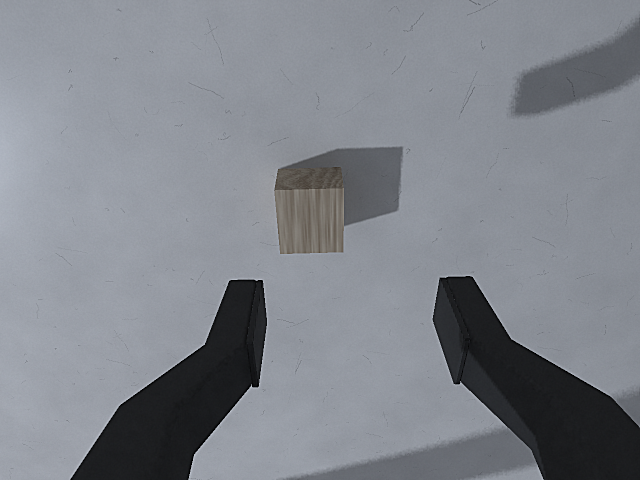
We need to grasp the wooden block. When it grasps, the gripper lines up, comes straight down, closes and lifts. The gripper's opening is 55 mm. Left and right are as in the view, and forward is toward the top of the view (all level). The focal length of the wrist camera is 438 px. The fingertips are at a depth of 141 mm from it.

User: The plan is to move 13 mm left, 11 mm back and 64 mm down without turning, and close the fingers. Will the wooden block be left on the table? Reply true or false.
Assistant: true

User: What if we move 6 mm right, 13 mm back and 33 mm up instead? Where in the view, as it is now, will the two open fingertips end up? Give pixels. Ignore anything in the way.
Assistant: (278, 417) and (478, 413)
